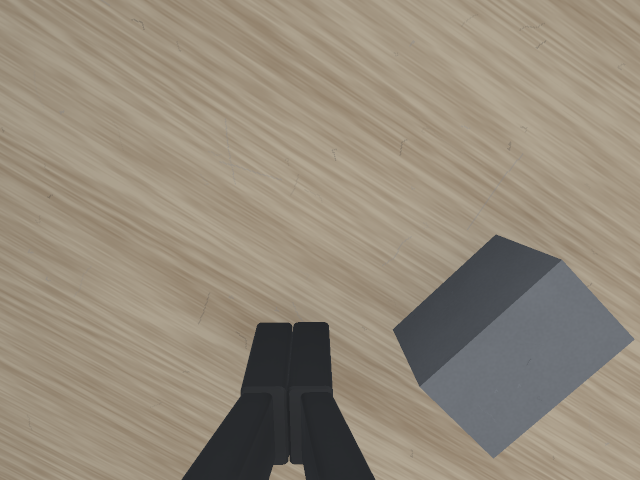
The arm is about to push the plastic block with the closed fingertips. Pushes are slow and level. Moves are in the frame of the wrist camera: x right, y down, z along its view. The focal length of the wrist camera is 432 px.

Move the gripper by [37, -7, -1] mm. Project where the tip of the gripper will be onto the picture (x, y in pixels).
[422, 333]

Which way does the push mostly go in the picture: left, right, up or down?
right

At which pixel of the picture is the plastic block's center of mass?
[494, 333]

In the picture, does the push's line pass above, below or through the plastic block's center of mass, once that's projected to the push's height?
Through it

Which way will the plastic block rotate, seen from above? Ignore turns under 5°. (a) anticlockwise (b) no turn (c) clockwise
b

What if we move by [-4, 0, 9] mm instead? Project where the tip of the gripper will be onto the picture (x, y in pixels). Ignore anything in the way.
[281, 347]

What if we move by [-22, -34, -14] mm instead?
[206, 239]
